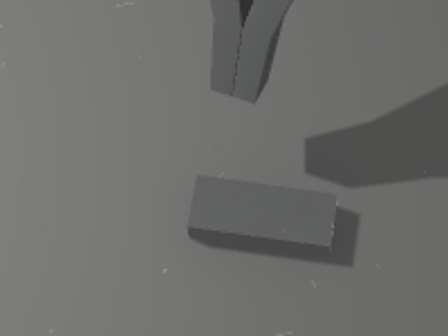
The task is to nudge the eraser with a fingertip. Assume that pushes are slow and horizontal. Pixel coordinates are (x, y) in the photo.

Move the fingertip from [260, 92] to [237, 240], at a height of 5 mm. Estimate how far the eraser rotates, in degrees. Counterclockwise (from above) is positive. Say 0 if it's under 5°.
35
